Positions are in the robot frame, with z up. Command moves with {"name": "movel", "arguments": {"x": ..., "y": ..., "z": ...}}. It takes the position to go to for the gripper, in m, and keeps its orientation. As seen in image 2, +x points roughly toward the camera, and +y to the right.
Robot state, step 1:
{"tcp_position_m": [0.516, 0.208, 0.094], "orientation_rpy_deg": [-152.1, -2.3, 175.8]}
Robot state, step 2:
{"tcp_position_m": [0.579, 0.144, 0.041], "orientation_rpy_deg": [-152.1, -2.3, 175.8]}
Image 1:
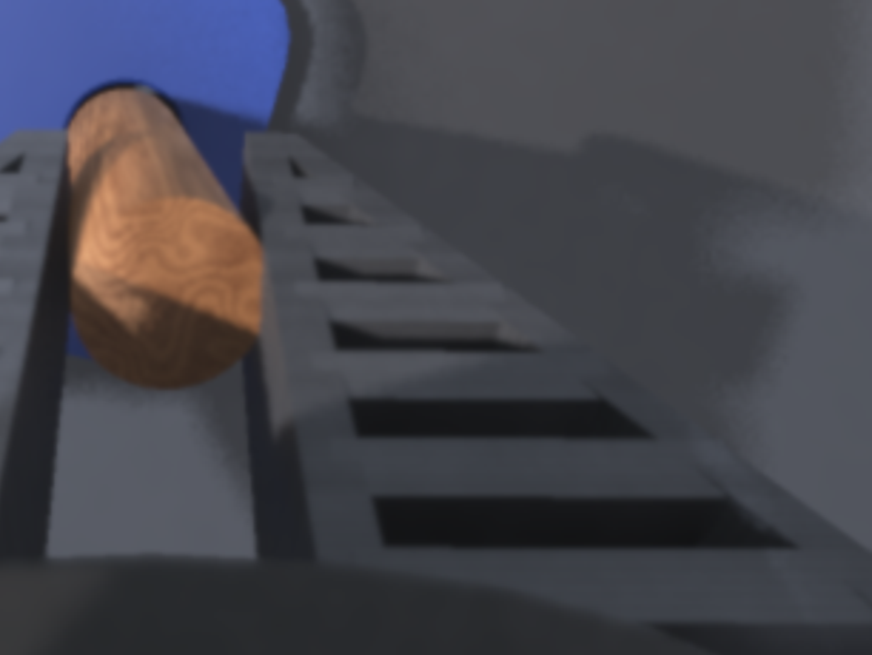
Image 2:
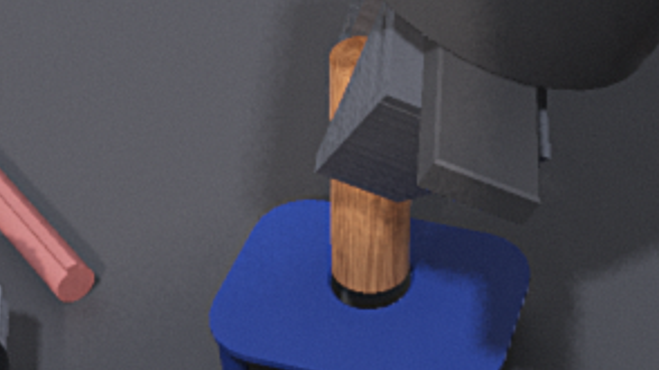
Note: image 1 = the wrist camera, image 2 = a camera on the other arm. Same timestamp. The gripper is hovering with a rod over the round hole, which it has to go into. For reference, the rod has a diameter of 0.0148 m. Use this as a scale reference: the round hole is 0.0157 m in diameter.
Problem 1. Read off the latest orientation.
[-152.1, -2.3, 175.8]
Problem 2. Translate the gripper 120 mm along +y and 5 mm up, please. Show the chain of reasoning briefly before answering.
Now at [0.579, 0.144, 0.041]
Move by [0.000, 0.120, 0.005]
x: 0.579 + 0.000 = 0.579
y: 0.144 + 0.120 = 0.264
z: 0.041 + 0.005 = 0.046
So: {"name": "movel", "arguments": {"x": 0.579, "y": 0.264, "z": 0.046}}
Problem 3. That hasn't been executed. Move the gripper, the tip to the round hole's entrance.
{"name": "movel", "arguments": {"x": 0.579, "y": 0.144, "z": 0.038}}
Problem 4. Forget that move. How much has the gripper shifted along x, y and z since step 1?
[0.063, -0.064, -0.053]
